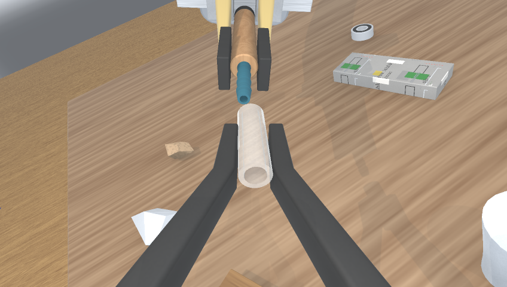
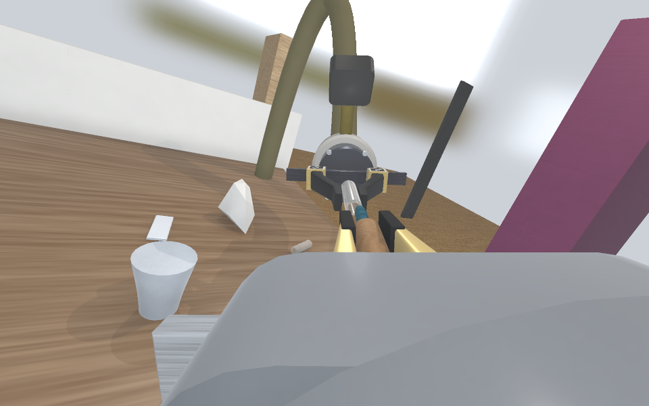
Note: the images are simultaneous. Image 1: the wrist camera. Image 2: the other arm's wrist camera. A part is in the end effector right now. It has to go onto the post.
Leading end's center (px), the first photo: [250, 114]
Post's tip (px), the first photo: [243, 99]
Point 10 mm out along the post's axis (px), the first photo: [243, 112]
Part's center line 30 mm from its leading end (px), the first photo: [254, 162]
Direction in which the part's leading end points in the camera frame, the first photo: [-0.05, -0.60, 0.80]
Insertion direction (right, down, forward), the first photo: [-0.02, -0.65, 0.76]
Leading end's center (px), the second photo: [353, 207]
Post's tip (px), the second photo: [359, 209]
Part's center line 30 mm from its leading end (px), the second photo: [349, 190]
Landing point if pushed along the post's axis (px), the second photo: [354, 212]
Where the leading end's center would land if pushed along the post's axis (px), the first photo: [250, 103]
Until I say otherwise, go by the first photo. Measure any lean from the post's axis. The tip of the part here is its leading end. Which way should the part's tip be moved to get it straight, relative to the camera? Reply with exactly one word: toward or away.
toward
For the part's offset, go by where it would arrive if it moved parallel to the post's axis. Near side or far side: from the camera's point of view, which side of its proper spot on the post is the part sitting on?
Far side
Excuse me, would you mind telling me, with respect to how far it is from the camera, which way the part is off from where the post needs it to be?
Too far from the camera
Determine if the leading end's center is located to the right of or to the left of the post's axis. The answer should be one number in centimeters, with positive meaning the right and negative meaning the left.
0.28
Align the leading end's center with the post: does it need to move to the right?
No
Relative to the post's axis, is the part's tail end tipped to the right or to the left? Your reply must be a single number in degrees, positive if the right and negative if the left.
2
